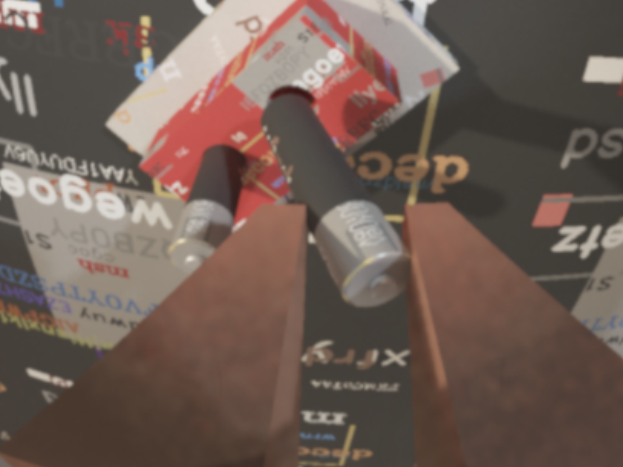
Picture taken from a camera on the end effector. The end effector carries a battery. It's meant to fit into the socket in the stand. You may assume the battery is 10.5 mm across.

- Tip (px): (286, 117)
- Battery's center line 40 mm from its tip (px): (369, 262)
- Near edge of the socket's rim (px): (295, 85)
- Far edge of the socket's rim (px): (288, 128)
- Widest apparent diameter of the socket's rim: 52 px
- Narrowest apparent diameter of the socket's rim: 43 px
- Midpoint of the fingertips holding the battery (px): (355, 216)
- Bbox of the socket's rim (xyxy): [266, 84, 317, 128]
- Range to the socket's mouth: 11.7 cm

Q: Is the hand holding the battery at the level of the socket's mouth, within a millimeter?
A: No
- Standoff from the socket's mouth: 9.5 mm
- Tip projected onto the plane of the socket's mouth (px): (290, 92)

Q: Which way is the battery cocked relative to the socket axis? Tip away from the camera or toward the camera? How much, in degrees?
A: Away, 5°

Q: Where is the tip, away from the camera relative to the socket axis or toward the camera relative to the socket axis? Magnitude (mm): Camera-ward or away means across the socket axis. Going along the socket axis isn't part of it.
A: Toward, 3.5 mm

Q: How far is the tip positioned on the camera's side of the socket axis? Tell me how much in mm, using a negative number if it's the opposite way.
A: 3.5

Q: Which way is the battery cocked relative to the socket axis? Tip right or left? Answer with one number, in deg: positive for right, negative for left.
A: -21
